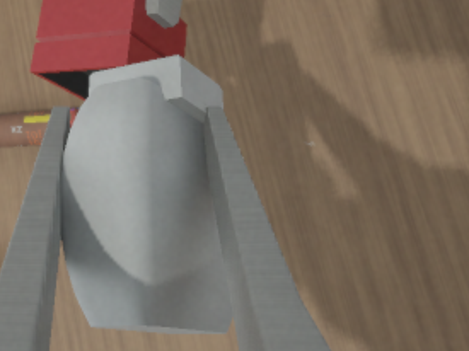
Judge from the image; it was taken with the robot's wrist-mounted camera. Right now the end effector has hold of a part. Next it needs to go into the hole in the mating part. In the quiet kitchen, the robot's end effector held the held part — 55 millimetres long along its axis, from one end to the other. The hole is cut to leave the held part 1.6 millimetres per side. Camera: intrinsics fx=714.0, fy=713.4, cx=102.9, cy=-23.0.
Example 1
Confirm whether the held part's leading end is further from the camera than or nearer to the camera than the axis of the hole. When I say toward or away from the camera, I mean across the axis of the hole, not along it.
Nearer

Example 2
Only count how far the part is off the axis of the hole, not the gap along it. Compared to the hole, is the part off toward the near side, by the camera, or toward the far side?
Toward the near side, 18.6 mm.

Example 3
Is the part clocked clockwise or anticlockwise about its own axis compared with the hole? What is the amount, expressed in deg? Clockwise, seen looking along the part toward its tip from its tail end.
Clockwise, 0.4°

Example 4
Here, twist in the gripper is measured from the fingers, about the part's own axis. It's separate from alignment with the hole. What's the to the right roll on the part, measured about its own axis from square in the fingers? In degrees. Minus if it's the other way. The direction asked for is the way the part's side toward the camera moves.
-30.0

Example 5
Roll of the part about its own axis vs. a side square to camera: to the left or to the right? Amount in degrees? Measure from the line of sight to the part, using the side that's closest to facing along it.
Left, 26.9°

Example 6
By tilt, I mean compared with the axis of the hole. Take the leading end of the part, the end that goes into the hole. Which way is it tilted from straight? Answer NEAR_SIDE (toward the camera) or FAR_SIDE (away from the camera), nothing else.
FAR_SIDE

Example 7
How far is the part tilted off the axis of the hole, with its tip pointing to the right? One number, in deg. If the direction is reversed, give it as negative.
-6.7

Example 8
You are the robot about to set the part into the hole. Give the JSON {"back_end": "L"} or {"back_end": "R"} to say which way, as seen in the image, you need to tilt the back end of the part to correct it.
{"back_end": "L"}
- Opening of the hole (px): (106, 86)
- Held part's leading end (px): (156, 78)
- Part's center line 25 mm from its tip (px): (159, 182)
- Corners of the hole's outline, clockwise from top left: (36, 73), (124, 67), (173, 99), (91, 102)
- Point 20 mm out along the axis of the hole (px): (96, 161)
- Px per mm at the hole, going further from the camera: 1.0
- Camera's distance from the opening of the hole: 19.5 cm
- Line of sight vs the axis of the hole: 74.2°
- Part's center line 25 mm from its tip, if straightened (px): (146, 183)
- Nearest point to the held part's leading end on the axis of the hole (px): (105, 92)
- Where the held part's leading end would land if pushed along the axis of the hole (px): (157, 72)
